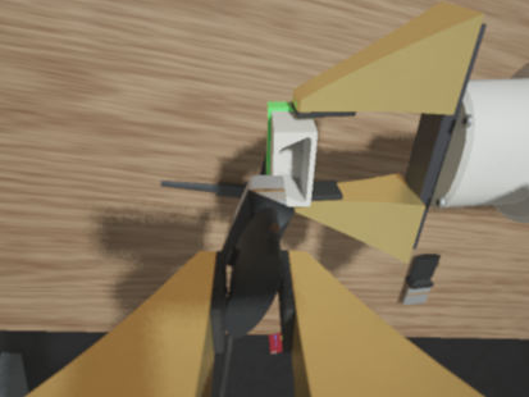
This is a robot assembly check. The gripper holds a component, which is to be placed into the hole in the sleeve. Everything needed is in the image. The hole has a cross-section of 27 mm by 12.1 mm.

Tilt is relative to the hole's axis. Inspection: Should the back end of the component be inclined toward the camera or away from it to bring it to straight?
The back end should be inclined 7.9° away from the camera.
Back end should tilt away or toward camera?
away
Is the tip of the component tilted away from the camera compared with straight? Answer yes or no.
yes
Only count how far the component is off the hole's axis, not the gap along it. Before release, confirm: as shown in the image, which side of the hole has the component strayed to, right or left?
Left
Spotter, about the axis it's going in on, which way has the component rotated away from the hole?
Clockwise
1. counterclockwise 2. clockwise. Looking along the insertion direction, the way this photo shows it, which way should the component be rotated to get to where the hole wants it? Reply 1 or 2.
1
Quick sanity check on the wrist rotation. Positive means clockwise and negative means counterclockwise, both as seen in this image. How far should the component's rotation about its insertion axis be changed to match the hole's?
-23.2°
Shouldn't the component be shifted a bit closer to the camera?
Yes
